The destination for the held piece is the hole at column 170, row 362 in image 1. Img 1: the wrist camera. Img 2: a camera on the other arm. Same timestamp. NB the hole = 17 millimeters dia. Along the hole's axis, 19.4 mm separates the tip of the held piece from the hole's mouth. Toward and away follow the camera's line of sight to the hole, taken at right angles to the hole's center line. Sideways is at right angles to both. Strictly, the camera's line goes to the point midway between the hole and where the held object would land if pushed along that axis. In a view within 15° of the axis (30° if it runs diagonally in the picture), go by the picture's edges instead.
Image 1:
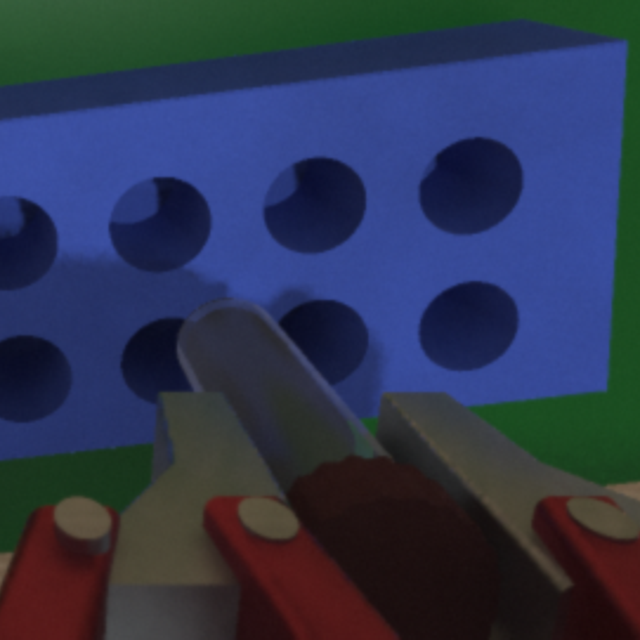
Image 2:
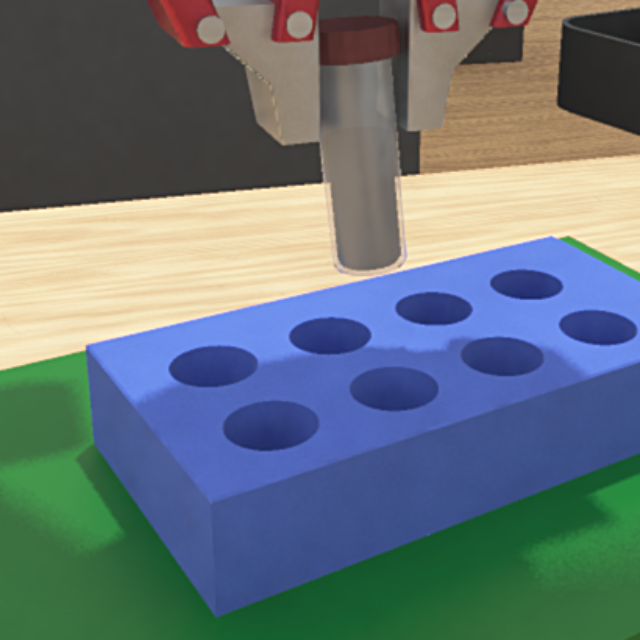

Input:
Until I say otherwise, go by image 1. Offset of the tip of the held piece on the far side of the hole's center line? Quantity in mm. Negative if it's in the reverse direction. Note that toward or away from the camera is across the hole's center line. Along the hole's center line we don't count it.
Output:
-12.3
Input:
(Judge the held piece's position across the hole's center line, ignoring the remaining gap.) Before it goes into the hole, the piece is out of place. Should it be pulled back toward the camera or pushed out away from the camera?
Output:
Pushed out
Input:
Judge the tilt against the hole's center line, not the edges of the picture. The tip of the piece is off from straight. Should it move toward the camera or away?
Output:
toward
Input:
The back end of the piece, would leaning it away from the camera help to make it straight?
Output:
Yes
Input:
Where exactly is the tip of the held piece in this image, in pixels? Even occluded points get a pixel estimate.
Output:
(226, 342)
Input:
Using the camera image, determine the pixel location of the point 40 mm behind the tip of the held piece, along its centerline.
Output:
(356, 535)
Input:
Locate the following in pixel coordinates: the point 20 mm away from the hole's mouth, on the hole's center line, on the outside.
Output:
(211, 438)
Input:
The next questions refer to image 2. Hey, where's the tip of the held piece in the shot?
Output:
(370, 264)
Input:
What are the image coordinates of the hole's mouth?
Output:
(394, 388)
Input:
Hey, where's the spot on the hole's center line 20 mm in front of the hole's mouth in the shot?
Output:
(396, 292)
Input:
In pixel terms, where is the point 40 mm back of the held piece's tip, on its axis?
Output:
(351, 62)
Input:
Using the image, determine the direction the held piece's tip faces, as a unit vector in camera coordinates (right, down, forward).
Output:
[0.06, 0.95, 0.32]
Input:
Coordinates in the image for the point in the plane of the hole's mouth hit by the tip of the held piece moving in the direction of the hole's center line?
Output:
(369, 352)
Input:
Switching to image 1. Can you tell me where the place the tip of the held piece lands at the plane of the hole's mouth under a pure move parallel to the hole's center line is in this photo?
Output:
(183, 280)
